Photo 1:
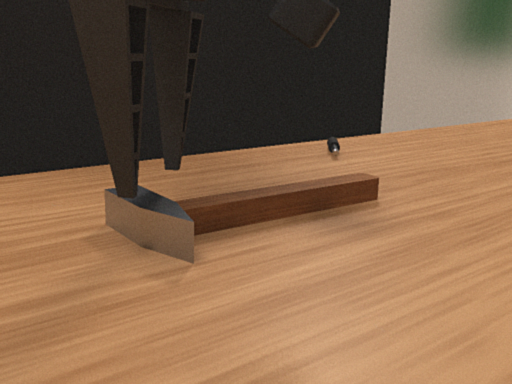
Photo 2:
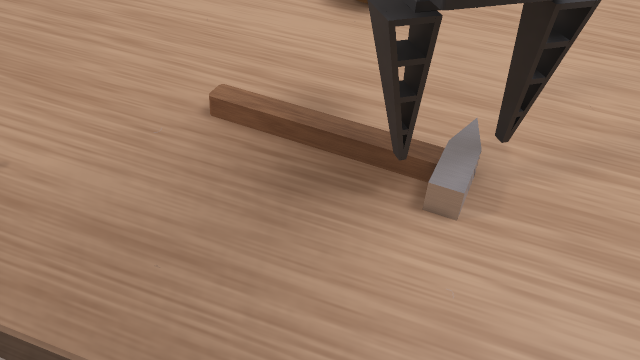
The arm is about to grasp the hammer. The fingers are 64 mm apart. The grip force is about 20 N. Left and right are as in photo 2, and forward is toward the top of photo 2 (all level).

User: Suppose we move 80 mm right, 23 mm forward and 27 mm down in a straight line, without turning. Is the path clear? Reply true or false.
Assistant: false
